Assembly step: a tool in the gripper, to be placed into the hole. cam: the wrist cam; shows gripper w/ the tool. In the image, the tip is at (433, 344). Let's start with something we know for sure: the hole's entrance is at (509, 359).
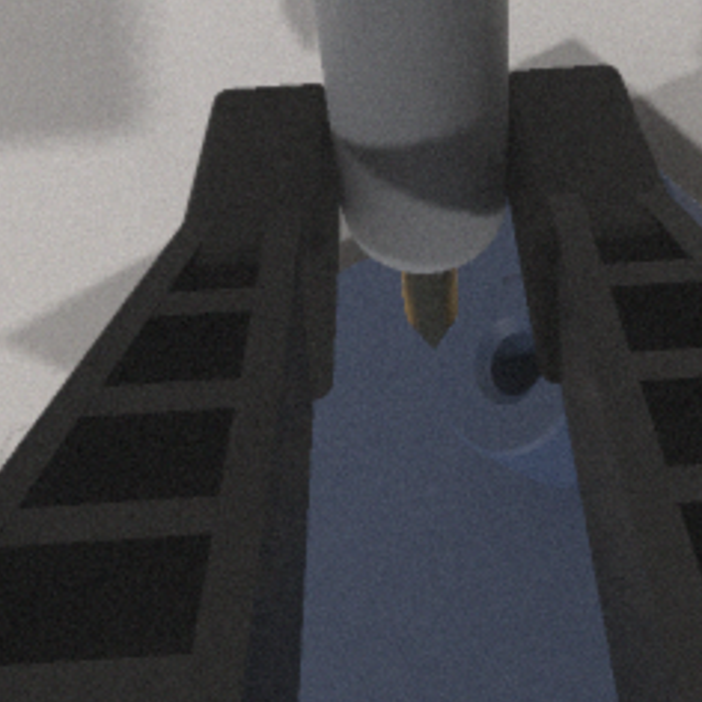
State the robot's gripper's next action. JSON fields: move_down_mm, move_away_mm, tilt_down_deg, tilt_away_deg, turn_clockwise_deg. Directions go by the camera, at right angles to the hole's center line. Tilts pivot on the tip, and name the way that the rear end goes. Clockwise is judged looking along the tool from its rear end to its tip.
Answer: {"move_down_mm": -2.2, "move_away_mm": -2.0, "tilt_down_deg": 22, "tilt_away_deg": 27, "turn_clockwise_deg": 0}

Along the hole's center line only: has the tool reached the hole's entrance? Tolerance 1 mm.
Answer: No
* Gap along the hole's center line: 7.6 mm
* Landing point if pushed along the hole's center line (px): (483, 373)
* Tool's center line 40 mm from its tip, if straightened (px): (100, 154)
